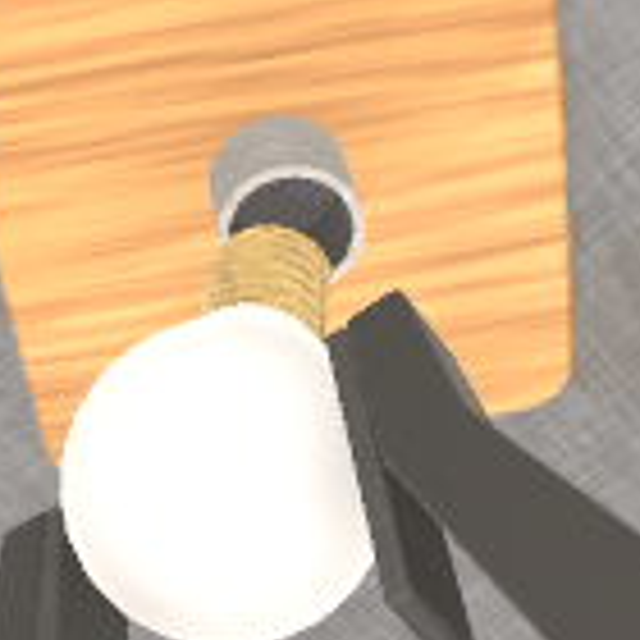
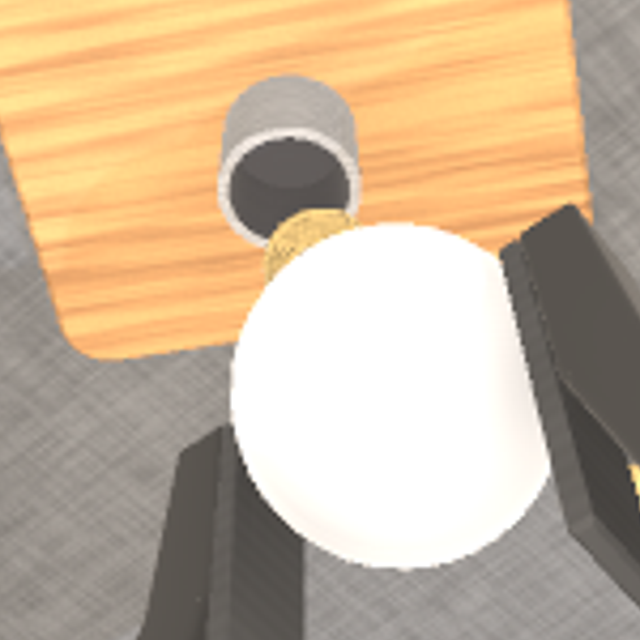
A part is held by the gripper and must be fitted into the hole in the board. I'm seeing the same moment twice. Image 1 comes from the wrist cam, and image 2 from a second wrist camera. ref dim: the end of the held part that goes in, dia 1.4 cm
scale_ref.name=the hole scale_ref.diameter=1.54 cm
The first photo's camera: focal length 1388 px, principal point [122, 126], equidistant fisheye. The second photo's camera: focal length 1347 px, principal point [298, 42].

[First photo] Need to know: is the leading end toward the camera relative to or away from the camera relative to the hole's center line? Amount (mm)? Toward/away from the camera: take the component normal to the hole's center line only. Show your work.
The first photo: leading end at [273, 271], hole at [291, 233]
The second photo: leading end at [318, 260], hole at [289, 191]
Let g be the gap along the axis, d the offset away from the first photo's camera, and s the offset to the right in the first photo
s ≈ -2.9 mm
In the first photo it looks 3.7 mm out along the axis: 0.48 g + 0.87 d + 0.02 s = 3.7
In the second photo it looks 8.1 mm out along the axis: 0.51 g - 0.84 d + 0.21 s = 8.1
Solving: g = 12.7 mm, d = -2.7 mm
=> 2.7 mm toward

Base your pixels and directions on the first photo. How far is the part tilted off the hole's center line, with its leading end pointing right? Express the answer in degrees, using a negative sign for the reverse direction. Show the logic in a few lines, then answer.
Leading end at [273, 271]
30 mm back along its center line: [230, 465]
If it were straight, that would be at [302, 428]
The difference has a component of 79.0 px left
At about 10.51 px/mm, that's 79.0 / 10.51 = 7.5 mm
Its rear end leans asin(7.5 / 30) = 14° that way, so its leading end points right
=> 14

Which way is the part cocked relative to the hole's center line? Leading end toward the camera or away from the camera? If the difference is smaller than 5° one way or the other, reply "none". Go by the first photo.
toward
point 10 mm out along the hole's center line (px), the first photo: [300, 274]
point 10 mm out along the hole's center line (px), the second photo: [288, 233]
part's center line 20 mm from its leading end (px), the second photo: [362, 334]
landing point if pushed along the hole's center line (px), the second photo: [316, 205]
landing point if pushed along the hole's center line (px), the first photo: [263, 219]
